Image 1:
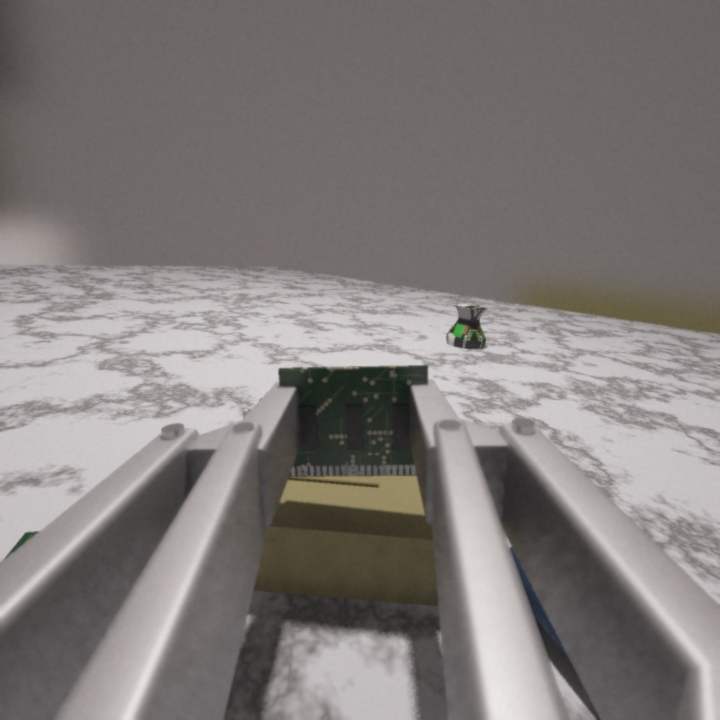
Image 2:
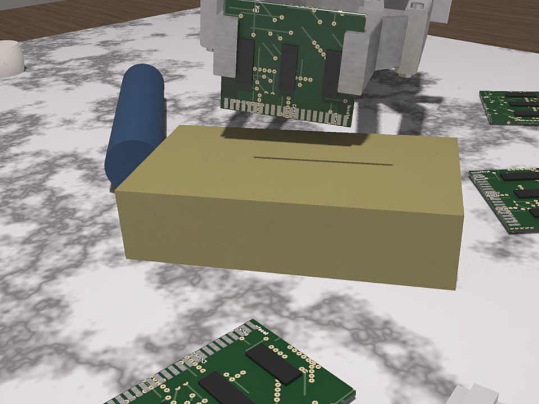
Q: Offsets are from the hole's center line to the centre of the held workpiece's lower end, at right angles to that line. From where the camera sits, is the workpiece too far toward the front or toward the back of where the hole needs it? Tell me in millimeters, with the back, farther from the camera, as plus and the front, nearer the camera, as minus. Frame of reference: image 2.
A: +13.0 mm

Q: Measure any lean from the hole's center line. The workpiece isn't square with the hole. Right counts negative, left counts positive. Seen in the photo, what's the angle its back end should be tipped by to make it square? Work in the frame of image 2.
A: 6.1°

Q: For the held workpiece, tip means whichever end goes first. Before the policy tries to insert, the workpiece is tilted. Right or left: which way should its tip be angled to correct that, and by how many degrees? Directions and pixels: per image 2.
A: Right, 6.1 degrees

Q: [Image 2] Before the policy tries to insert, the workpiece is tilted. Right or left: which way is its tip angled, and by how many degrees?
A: Left, 6.1 degrees

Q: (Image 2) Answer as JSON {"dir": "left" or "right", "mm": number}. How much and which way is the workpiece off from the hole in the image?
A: {"dir": "left", "mm": 11.8}

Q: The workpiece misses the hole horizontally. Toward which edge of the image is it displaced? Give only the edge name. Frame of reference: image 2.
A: left

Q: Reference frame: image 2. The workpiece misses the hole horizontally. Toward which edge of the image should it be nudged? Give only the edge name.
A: right
